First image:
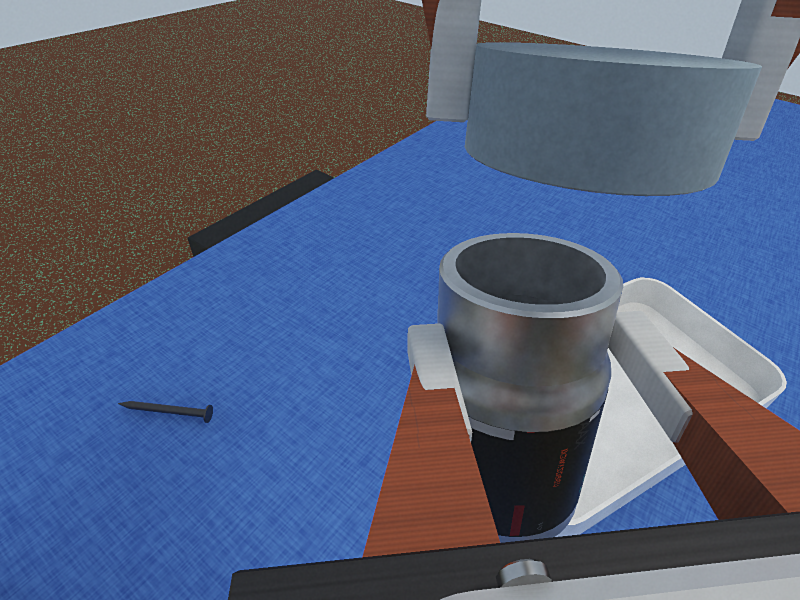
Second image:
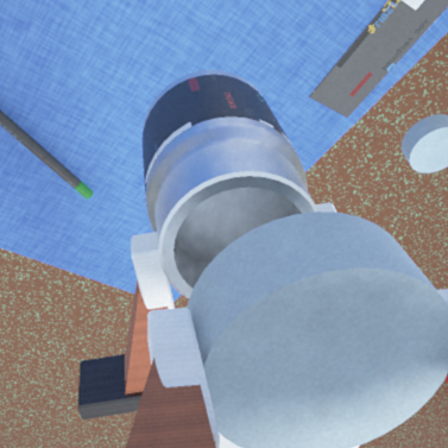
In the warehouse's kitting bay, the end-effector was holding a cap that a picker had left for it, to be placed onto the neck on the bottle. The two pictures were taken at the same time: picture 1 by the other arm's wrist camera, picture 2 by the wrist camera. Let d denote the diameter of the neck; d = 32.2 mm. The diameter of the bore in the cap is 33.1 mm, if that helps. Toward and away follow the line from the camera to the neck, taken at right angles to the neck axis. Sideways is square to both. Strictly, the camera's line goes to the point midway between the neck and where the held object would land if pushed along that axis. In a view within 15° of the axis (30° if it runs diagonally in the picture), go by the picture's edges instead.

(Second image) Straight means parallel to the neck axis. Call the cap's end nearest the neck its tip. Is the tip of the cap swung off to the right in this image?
No.
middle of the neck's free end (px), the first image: [528, 266]
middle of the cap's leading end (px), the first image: [583, 157]
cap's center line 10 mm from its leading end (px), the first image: [599, 89]
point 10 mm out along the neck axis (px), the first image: [535, 214]
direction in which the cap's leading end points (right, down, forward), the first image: [-0.05, 0.86, 0.51]
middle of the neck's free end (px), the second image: [241, 248]
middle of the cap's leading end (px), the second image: [297, 310]
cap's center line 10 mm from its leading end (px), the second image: [317, 351]
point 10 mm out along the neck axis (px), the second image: [250, 278]
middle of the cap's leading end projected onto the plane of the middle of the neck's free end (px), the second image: [273, 246]
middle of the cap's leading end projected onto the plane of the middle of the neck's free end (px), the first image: [563, 267]
